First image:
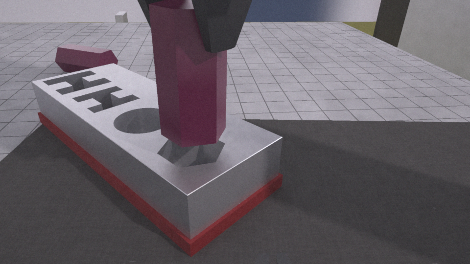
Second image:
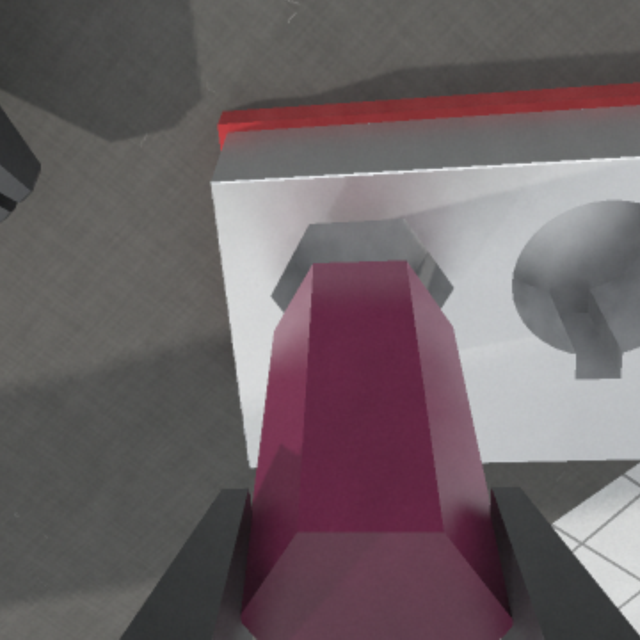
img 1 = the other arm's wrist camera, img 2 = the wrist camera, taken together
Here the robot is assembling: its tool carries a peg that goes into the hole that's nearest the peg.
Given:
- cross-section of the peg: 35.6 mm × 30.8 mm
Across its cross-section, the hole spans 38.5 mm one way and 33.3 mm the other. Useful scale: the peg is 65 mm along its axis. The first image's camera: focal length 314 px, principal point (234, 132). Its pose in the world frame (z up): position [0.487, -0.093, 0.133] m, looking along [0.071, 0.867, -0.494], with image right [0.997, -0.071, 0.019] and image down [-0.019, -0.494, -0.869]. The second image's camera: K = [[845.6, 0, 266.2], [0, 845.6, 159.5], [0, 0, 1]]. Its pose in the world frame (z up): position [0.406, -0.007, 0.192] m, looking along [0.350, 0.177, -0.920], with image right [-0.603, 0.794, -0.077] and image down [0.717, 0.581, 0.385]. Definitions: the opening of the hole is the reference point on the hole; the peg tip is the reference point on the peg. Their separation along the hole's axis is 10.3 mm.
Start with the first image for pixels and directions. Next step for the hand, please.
Move the peg 1.8 mm to the left and 1.2 mm toward the viewer. Then push it straight in.
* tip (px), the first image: (194, 131)
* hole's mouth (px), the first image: (192, 148)
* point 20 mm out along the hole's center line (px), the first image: (190, 116)
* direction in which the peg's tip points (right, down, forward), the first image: [-0.03, 0.87, 0.49]
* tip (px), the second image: (362, 328)
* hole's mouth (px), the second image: (361, 292)
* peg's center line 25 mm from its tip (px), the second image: (365, 413)
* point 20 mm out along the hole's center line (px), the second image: (364, 348)
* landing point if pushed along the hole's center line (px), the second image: (361, 301)
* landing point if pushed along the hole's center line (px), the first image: (195, 146)
